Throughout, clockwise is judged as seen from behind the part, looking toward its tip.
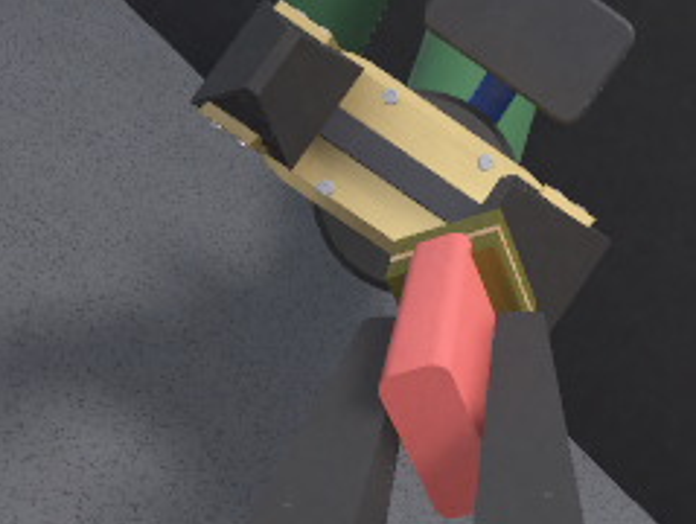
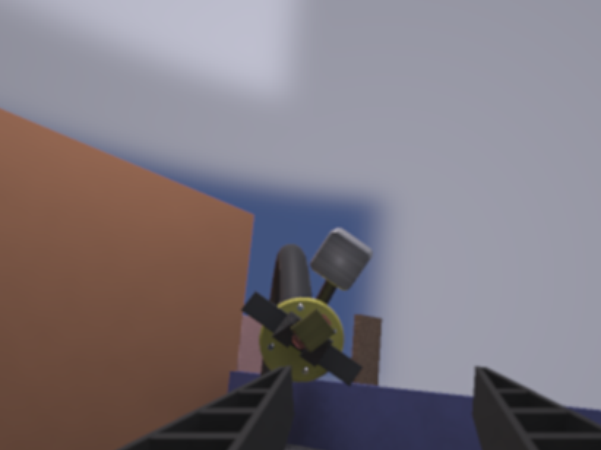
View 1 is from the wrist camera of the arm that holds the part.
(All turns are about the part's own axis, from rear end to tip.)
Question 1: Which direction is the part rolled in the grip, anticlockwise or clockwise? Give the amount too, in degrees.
anticlockwise, 16°
